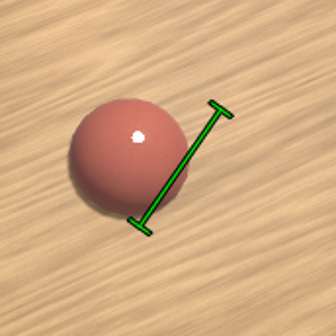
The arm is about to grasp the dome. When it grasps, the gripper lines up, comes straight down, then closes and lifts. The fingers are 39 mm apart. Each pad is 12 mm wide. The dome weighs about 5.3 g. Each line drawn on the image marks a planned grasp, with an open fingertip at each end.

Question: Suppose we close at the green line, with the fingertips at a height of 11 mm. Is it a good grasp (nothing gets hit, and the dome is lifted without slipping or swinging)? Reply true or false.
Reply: false
